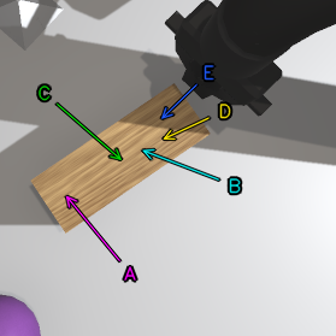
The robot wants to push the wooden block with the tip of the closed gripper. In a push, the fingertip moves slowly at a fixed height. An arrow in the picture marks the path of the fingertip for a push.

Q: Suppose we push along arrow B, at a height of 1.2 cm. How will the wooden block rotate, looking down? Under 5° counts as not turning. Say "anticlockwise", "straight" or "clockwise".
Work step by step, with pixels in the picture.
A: The push goes from (218, 179) to (143, 150).
In the picture, it goes mostly left.
The center of mass is at (118, 159).
The push's line passes above the center of mass.
Pushing left, above the center of mass, turns it counterclockwise.
Answer: anticlockwise
